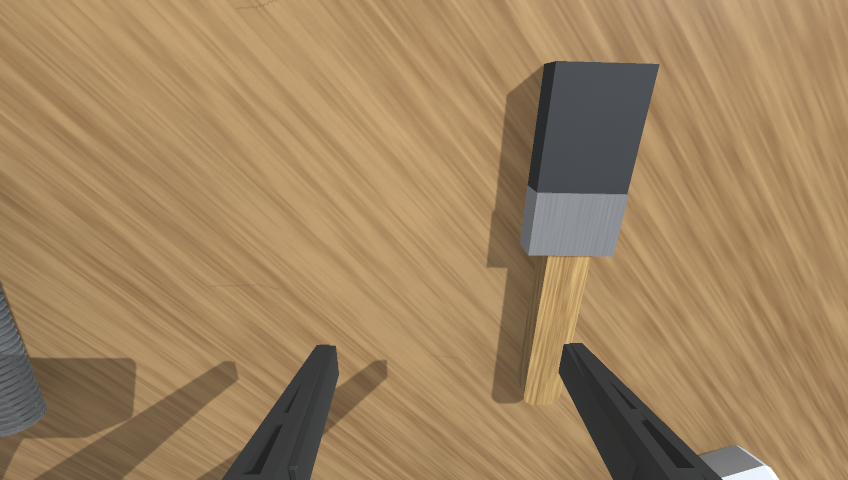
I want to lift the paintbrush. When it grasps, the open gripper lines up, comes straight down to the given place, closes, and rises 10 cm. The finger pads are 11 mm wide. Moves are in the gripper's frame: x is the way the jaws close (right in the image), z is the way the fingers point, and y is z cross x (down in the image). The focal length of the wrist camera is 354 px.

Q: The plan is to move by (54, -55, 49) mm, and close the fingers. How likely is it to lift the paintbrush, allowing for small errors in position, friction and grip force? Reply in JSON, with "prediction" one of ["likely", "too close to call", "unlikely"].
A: {"prediction": "too close to call"}

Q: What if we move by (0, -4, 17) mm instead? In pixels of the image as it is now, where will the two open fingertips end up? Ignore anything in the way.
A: (347, 314) and (542, 313)

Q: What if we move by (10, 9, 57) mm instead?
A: (386, 289) and (532, 288)
